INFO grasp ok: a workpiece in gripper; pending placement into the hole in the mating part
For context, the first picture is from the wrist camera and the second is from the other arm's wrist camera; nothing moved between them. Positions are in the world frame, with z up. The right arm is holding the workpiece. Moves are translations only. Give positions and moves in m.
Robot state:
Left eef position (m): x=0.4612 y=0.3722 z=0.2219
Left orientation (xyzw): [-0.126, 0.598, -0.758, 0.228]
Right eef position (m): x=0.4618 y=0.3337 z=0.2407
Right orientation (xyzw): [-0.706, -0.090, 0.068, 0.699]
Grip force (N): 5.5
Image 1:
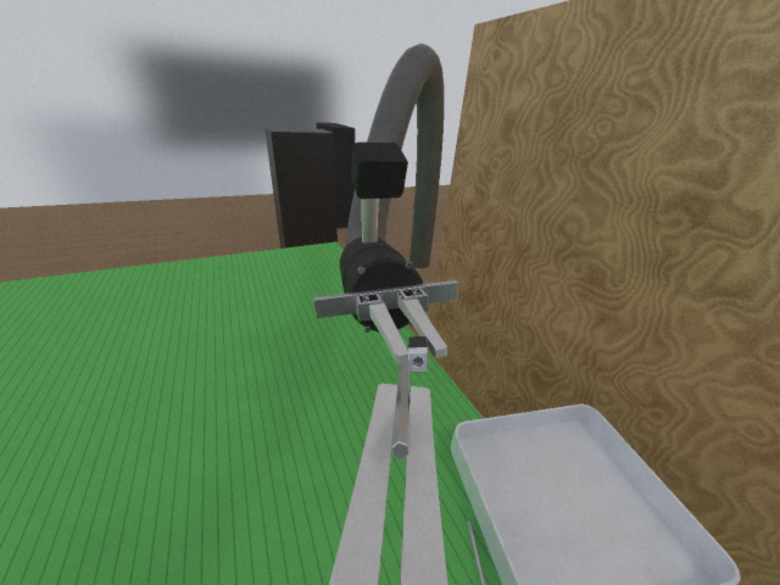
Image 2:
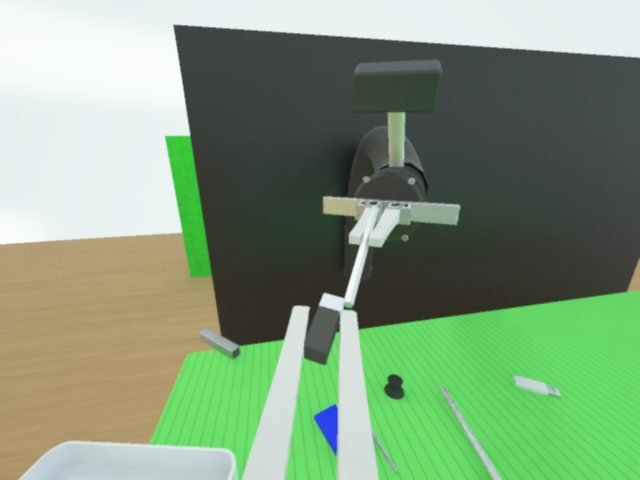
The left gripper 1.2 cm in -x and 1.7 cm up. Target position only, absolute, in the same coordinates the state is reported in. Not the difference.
x=0.4492 y=0.3722 z=0.2389
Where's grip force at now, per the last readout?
5.5 N
